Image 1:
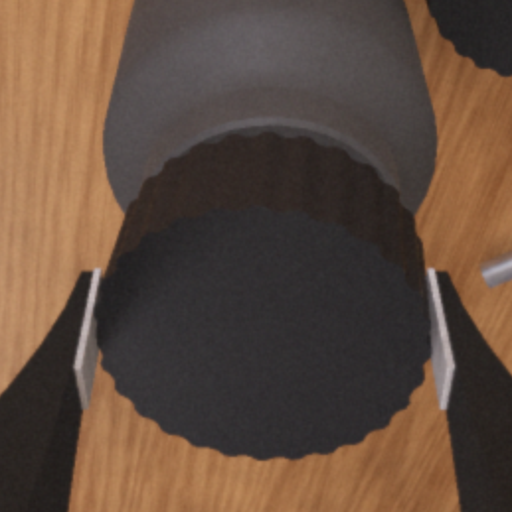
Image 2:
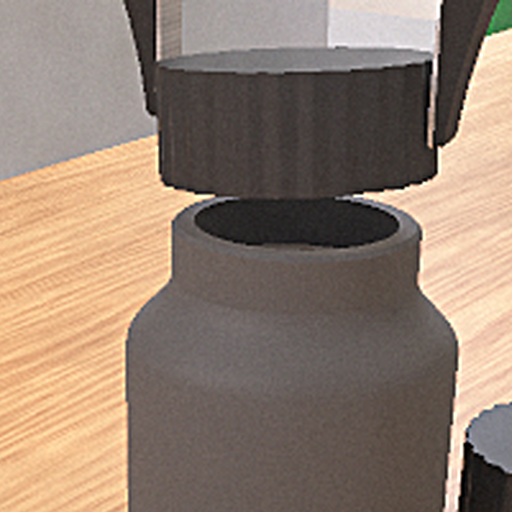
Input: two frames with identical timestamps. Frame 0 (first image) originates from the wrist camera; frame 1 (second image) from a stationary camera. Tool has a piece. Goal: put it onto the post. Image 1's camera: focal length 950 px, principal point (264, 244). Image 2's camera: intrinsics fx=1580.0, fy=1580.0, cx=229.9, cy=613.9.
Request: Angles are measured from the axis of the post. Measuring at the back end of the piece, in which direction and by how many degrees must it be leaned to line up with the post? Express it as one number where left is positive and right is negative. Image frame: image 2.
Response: -3.0°

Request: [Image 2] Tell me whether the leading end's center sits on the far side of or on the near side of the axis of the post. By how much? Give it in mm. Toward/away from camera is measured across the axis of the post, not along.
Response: far side, 0.2 mm

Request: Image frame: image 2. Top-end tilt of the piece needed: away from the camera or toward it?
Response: The top end needs tilting 5.0° toward the camera.

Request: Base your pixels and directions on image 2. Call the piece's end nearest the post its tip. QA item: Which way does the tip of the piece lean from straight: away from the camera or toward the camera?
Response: The tip leans 5.0° toward the camera.

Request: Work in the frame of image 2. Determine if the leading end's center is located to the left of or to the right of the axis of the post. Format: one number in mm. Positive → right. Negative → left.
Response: -0.1

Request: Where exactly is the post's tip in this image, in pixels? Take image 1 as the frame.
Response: (270, 234)

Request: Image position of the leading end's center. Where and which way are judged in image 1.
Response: (270, 265)

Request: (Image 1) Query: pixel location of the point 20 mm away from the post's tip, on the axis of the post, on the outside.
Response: (271, 301)

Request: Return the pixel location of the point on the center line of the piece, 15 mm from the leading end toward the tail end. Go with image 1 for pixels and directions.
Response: (264, 314)

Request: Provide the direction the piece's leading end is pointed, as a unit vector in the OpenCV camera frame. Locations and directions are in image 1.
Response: [0.08, -0.59, 0.81]

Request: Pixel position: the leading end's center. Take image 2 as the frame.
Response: (298, 175)

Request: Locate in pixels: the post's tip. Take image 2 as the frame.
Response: (296, 220)

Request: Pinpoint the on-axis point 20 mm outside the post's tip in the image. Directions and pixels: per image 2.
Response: (300, 126)

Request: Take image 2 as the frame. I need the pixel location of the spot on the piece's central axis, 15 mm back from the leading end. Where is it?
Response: (297, 102)

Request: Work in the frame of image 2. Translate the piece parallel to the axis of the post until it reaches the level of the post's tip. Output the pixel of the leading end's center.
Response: (296, 220)

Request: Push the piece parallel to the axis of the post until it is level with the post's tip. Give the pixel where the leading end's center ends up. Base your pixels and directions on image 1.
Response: (269, 233)

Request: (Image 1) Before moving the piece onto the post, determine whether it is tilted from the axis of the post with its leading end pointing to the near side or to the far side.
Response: far side

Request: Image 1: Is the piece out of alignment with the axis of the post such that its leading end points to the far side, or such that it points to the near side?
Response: far side
